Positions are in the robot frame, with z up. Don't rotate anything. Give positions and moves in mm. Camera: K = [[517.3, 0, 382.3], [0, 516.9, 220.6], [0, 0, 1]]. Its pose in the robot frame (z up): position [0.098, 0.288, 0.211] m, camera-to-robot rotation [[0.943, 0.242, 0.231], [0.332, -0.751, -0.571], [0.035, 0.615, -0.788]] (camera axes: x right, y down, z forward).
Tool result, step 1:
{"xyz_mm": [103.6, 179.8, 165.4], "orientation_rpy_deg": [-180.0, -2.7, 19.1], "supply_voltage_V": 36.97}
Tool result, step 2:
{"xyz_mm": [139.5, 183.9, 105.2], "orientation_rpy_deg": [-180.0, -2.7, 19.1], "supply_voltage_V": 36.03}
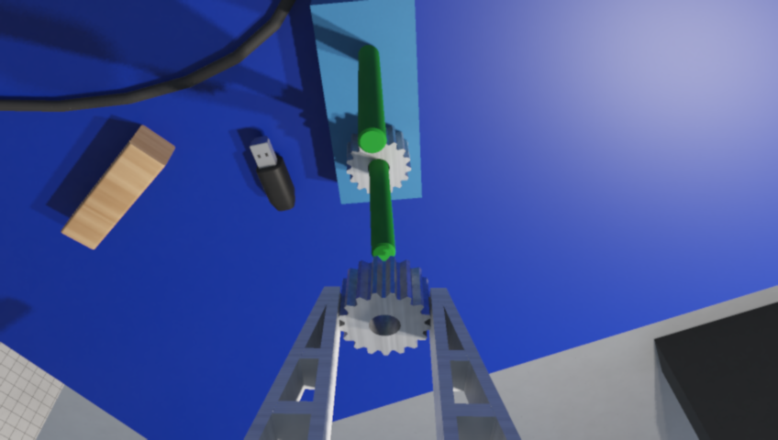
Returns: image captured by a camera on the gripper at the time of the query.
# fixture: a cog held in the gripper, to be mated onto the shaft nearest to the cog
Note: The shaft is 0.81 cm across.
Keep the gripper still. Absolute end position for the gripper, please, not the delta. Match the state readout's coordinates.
[139.5, 183.9, 105.2]
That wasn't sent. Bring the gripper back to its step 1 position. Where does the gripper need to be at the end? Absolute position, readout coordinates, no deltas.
[103.6, 179.8, 165.4]
